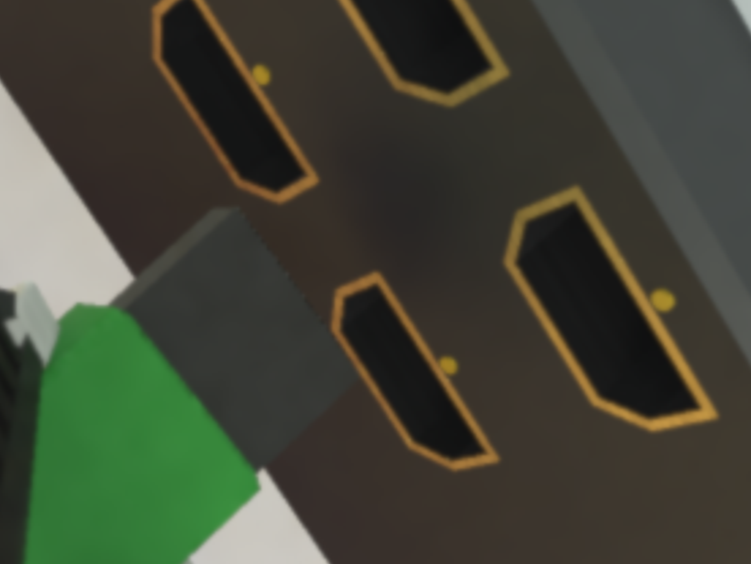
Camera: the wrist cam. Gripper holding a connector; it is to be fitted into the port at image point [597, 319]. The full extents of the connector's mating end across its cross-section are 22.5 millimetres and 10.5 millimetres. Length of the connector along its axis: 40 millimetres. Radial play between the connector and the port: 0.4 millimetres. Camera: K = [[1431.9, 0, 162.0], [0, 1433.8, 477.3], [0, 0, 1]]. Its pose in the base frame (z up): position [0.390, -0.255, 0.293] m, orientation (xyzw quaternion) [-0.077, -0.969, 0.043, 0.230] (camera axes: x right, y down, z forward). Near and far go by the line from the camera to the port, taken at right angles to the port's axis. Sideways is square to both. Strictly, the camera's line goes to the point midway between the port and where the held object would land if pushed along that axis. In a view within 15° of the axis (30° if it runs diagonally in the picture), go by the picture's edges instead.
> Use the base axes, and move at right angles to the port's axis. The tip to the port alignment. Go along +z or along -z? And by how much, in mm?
+z, 26 mm
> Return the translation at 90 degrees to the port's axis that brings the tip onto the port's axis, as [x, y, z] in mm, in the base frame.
[-8.2, 15.4, 25.8]
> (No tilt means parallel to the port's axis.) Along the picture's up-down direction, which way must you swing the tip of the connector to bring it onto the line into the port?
Downward
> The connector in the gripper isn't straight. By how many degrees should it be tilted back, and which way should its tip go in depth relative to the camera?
16°, tip away from the camera
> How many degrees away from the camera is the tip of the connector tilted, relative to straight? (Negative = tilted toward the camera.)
-16°
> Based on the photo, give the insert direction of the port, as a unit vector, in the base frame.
[-0.88, -0.47, 0.00]
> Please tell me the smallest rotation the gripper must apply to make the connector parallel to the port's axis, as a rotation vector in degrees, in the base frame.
[7, -13, -6]
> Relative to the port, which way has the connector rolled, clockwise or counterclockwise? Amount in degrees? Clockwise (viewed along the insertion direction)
Clockwise, 8 deg
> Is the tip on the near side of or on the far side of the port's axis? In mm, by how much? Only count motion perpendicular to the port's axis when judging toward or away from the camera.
Far side, 21 mm
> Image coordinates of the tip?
(280, 291)
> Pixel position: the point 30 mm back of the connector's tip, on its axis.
(73, 481)
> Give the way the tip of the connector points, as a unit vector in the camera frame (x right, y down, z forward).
[0.72, -0.67, 0.16]
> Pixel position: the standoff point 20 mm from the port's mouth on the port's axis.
(469, 437)
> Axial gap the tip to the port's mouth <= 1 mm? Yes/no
No
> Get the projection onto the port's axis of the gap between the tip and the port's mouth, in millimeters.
11 mm
